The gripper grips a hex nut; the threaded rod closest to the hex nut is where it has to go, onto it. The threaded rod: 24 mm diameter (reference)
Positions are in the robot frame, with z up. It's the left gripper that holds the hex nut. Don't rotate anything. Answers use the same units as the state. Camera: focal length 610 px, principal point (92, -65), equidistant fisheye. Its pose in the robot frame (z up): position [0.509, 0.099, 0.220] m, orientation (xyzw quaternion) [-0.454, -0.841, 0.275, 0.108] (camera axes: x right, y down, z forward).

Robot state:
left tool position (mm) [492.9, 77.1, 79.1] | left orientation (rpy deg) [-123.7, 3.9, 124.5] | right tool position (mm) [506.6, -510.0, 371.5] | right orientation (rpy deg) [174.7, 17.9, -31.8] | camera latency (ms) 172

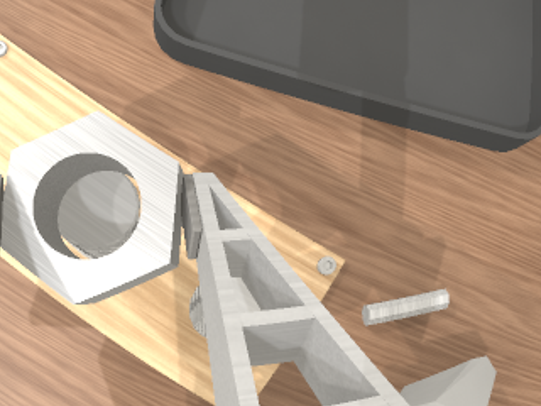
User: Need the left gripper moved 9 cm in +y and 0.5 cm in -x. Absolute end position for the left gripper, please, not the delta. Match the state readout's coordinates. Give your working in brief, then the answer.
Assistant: Now at [492.9, 77.1, 79.1]
Move by [-5.0, 90.0, 0.0]
x: 492.9 - 5.0 = 487.9
y: 77.1 + 90.0 = 167.1
z: 79.1 + 0.0 = 79.1
Answer: [487.9, 167.1, 79.1]

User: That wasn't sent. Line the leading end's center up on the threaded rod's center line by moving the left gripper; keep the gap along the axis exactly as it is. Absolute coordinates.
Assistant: [491.2, 72.3, 79.1]

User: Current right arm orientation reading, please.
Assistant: [174.7, 17.9, -31.8]
